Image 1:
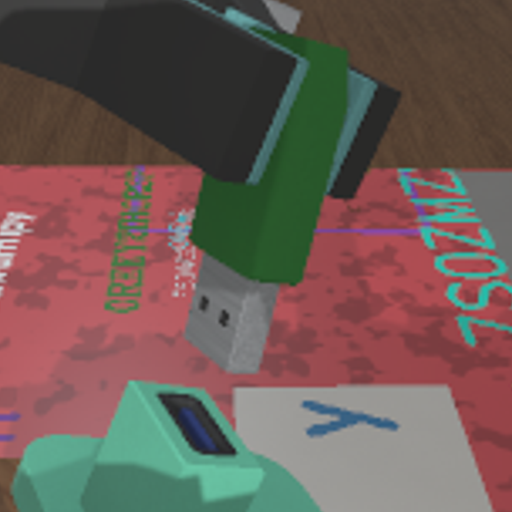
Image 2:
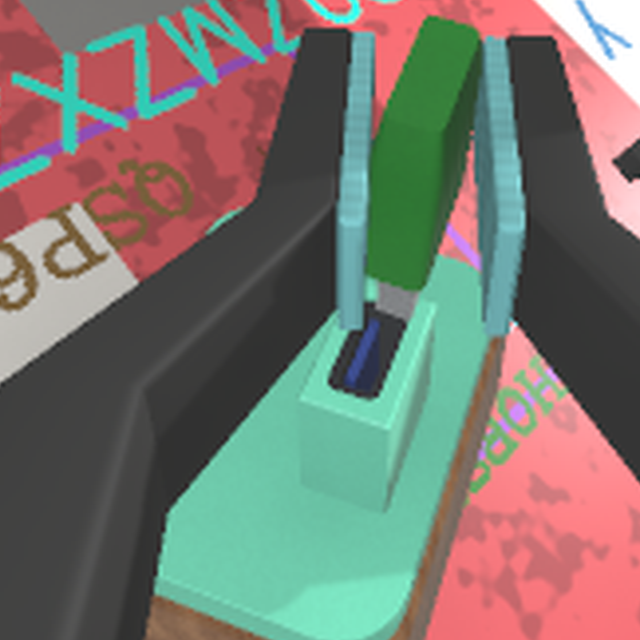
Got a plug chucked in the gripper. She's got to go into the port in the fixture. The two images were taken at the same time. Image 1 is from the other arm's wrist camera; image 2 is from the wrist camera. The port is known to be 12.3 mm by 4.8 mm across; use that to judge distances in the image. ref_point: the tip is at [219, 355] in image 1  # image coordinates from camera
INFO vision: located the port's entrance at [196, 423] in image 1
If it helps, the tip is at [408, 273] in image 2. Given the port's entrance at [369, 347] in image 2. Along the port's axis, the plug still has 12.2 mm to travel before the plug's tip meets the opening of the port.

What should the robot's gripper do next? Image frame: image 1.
Swing the plug's tail end 9.5 degrees right and 5.2 degrees closer to the camera, pivoting on its tip. Shift the plug 1 mm right and 5 mm farther from the camera. Then push it straight in.
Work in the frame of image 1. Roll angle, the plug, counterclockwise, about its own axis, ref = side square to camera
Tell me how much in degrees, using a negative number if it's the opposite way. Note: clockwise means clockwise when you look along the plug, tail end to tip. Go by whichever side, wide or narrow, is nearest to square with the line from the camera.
+32.6
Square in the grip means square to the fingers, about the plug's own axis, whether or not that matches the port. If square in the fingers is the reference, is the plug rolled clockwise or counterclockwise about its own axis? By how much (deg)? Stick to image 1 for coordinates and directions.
clockwise, 17.3 degrees
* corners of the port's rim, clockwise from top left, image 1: [163, 395], [193, 399], [230, 452], [198, 449]
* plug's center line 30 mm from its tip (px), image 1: [278, 116]
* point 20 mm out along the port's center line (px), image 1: [254, 291]
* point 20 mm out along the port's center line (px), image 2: [372, 244]
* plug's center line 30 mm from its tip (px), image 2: [426, 128]
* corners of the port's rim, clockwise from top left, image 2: [368, 305], [402, 316], [371, 393], [335, 381]
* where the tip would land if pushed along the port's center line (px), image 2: [404, 334]
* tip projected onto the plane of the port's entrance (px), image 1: [183, 436]
